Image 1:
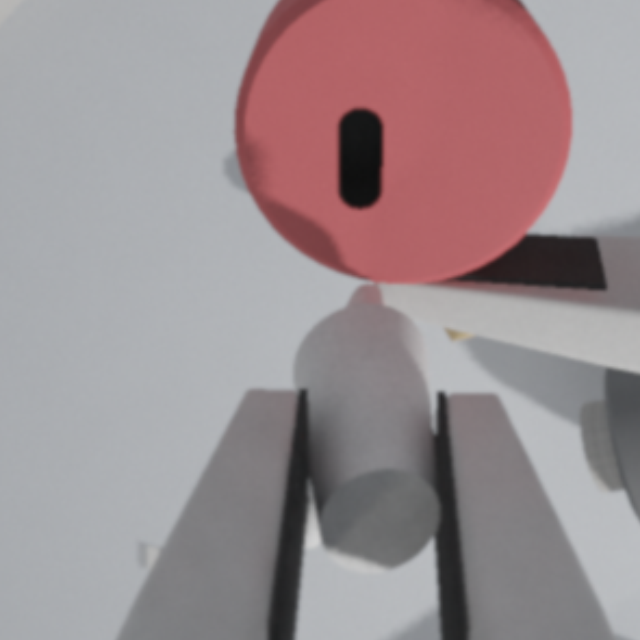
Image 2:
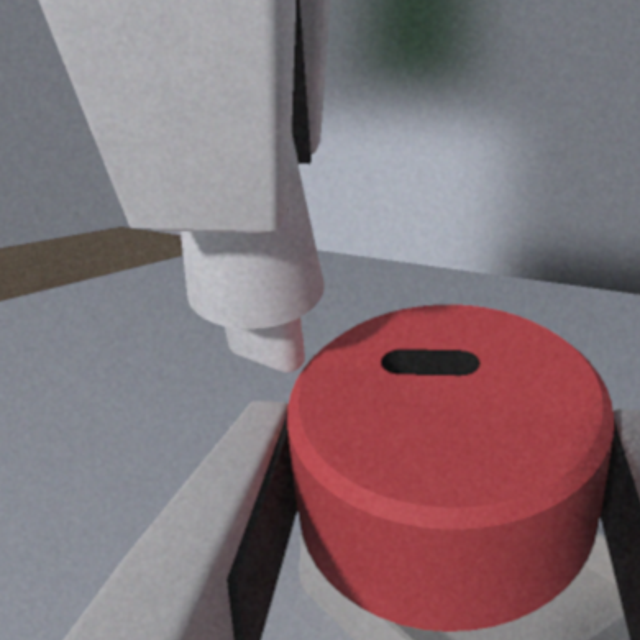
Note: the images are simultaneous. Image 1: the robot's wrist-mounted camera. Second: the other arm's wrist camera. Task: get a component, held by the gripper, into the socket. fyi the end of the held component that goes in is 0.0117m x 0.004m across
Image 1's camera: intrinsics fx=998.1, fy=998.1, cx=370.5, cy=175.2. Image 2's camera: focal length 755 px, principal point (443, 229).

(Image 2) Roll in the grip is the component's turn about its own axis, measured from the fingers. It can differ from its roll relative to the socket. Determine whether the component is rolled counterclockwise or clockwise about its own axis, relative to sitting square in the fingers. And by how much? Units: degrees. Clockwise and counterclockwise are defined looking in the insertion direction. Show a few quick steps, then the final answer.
Across its tip, its midline runs from (234, 341) to (300, 366)
Square in the fingers, that would run from (226, 353) to (307, 354)
So it's rolled about 25° clockwise
Answer: Clockwise, 25°

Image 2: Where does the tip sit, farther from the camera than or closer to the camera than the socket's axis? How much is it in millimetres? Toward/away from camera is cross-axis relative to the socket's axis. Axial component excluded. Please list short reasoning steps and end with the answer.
Image 2: tip at (266, 353), socket at (430, 362)
Image 1: tip at (354, 319), socket at (360, 159)
Let g be the gap along the axis, d the offset away from image 2's camera, and s the offset to the right in image 2
s ≈ -21.5 mm
In image 2 it looks 1.1 mm out along the axis: 0.79 g + 0.61 d + 0.08 s = 1.1
In image 1 it looks -0.7 mm across the axis (right is positive): -0.99 d - 0.16 s = -0.7
Solving: g = 0.3 mm, d = 4.2 mm
Answer: Farther, 4.2 mm

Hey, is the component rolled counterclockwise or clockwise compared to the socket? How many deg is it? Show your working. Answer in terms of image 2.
Across its tip, its midline runs from (234, 341) to (300, 366)
Matched to the socket, that would run from (226, 353) to (307, 354)
So it's rolled about 25° clockwise
Answer: Clockwise, 25°

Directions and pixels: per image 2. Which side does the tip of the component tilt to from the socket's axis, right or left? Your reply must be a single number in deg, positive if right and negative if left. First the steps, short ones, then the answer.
Tip at (266, 353)
10 mm back along its center line: (257, 294)
If it were straight, that would be at (259, 290)
The difference has a component of 1.3 px left
At about 8.06 px/mm, that's 1.3 / 8.06 = 0.2 mm
Its back end leans asin(0.2 / 10) = 1° that way, so its tip points right
Answer: 1

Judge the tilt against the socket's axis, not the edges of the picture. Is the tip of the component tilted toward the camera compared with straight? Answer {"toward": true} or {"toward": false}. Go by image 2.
{"toward": false}

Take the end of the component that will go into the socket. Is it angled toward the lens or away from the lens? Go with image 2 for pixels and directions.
Away from the lens
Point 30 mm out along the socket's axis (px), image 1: (360, 275)
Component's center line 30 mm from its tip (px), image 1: (373, 471)
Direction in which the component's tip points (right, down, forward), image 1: [-0.08, -0.38, 0.92]
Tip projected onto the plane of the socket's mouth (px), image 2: (267, 356)
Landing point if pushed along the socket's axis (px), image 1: (354, 318)
